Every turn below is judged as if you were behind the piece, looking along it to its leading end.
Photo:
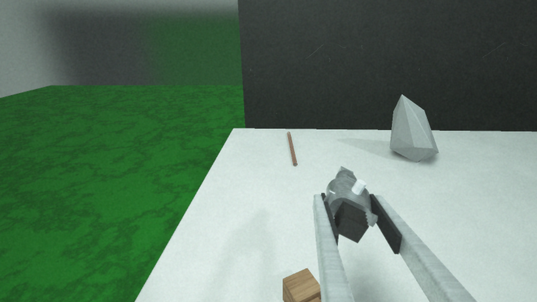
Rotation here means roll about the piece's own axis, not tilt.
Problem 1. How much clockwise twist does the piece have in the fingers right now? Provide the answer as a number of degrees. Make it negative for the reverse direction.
22.7
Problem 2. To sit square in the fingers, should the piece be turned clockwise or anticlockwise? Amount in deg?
22.7 degrees anticlockwise
